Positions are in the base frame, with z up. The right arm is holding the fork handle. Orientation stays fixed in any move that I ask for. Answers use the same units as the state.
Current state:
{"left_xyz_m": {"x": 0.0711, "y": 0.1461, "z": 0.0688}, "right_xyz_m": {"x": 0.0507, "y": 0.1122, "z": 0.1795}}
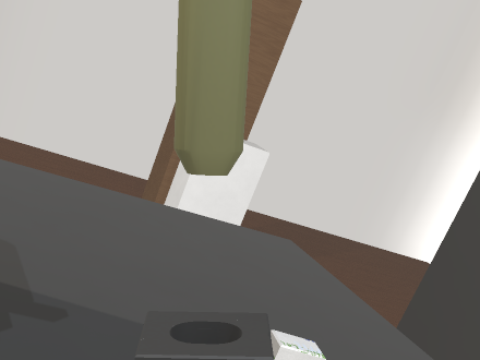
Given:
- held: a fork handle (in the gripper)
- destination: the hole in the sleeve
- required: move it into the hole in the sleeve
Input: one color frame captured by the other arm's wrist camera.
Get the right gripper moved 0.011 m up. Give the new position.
{"x": 0.0507, "y": 0.1122, "z": 0.1905}
